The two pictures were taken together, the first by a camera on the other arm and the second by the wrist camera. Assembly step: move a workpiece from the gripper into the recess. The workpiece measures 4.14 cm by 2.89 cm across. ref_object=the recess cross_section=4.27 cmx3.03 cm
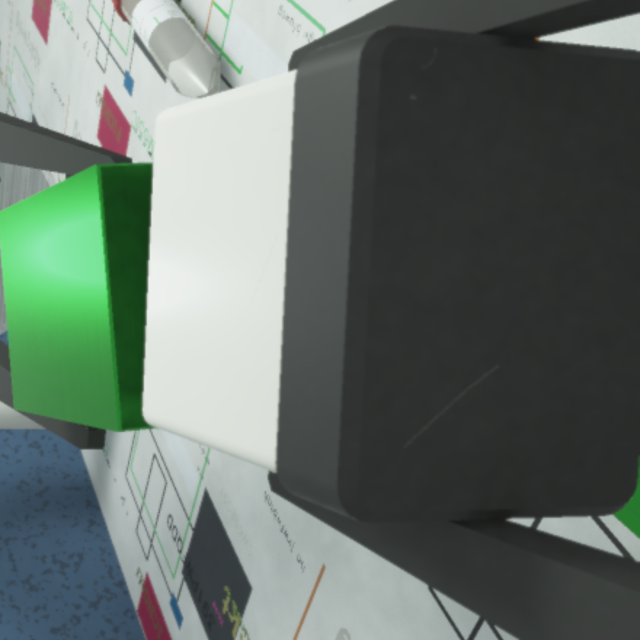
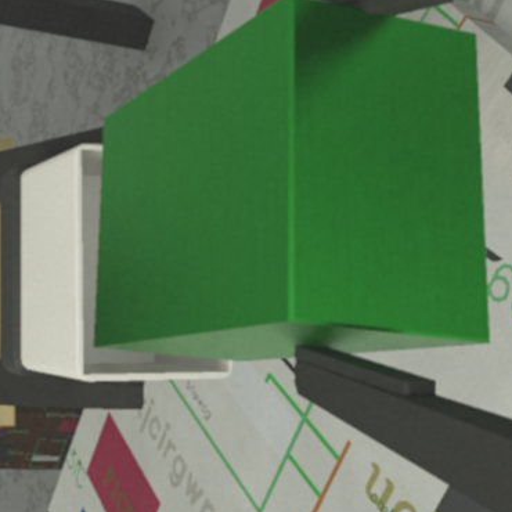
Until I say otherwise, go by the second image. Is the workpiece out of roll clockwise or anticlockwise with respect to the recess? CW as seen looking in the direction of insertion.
clockwise
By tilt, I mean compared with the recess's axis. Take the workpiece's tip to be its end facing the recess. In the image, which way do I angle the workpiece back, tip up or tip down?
Tip up
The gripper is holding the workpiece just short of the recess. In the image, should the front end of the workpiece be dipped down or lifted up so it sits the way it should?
up
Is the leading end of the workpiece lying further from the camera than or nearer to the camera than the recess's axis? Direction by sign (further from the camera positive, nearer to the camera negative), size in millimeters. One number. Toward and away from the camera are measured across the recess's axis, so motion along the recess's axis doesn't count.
-2.0
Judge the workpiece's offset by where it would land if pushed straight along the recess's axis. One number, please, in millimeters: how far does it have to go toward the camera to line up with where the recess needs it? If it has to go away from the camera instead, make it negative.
-2.0 mm
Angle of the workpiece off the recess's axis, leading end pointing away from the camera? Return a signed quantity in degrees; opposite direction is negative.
-3
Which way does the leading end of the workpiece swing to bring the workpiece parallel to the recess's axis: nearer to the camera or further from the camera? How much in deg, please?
further, 3°
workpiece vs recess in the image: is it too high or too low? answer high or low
high
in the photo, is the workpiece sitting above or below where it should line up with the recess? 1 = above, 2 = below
1
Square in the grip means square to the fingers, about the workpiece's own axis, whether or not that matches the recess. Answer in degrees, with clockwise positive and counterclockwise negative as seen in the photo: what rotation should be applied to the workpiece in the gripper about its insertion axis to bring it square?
-6°
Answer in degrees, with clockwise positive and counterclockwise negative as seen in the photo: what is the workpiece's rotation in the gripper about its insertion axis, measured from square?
+6°
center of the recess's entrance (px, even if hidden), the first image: (251, 272)
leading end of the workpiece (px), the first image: (195, 291)
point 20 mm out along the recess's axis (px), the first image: (187, 269)
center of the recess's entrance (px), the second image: (155, 261)
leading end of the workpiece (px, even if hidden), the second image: (171, 239)
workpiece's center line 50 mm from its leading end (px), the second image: (343, 182)
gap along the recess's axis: 12.3 mm
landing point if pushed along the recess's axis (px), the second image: (143, 244)
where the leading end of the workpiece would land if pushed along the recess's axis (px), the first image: (235, 294)
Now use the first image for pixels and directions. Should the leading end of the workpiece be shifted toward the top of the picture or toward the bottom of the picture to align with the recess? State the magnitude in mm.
up, 3.4 mm
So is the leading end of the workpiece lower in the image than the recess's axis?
yes
